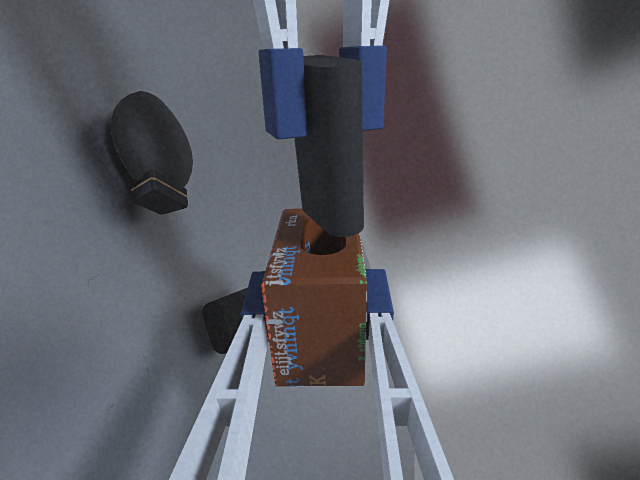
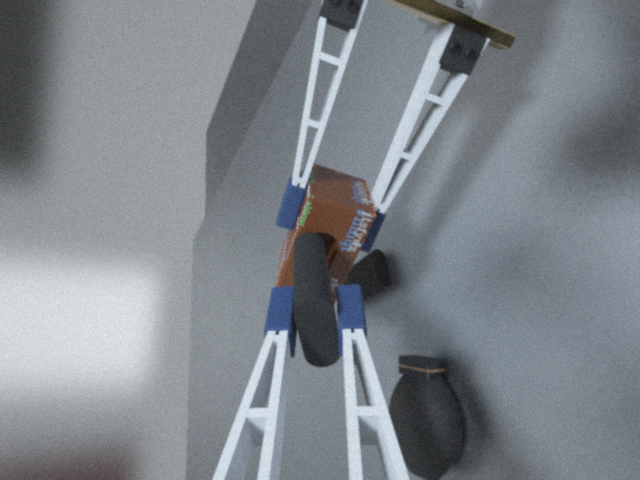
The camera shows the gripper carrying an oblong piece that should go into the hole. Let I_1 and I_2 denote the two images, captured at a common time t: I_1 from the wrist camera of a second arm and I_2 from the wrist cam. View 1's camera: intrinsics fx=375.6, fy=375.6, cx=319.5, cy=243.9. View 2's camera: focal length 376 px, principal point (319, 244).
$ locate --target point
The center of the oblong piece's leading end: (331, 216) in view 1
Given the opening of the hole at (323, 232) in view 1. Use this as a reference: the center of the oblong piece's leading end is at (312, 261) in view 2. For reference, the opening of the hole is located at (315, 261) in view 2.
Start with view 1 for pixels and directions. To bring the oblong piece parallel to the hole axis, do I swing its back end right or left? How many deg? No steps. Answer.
right, 2°
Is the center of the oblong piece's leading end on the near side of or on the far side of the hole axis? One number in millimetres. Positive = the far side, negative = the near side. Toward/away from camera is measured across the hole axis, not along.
-6
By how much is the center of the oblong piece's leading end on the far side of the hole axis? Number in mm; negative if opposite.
-6
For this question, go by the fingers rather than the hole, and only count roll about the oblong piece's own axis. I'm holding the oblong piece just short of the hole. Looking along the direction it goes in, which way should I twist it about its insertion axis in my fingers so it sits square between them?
Clockwise
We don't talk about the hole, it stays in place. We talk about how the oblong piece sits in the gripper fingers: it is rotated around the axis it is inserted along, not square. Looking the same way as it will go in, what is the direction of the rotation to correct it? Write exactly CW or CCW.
CW
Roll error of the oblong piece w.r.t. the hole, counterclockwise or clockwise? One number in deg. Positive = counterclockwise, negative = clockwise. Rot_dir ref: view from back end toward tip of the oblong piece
28
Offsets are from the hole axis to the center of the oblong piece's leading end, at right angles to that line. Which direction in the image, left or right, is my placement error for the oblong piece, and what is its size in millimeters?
Right, 3 mm
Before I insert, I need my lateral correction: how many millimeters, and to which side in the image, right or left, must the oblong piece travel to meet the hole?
3 mm, left
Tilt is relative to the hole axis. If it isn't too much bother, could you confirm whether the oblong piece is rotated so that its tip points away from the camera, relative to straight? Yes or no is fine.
Yes
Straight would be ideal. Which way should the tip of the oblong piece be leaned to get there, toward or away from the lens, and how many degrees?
Toward the lens, 4°
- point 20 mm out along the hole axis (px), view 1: (322, 187)
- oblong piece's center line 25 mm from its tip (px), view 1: (327, 155)
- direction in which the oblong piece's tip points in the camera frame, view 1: [0.07, 0.84, 0.54]
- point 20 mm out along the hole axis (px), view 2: (314, 283)
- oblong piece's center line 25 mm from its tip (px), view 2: (314, 288)
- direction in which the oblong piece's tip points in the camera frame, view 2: [-0.06, -0.46, 0.89]
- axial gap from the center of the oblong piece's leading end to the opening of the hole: 10 mm
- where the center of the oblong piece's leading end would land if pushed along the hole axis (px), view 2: (312, 251)
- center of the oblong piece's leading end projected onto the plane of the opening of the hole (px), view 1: (332, 238)
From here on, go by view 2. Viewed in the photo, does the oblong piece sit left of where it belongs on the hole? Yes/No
Yes
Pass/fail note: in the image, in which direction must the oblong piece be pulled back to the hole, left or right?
Right
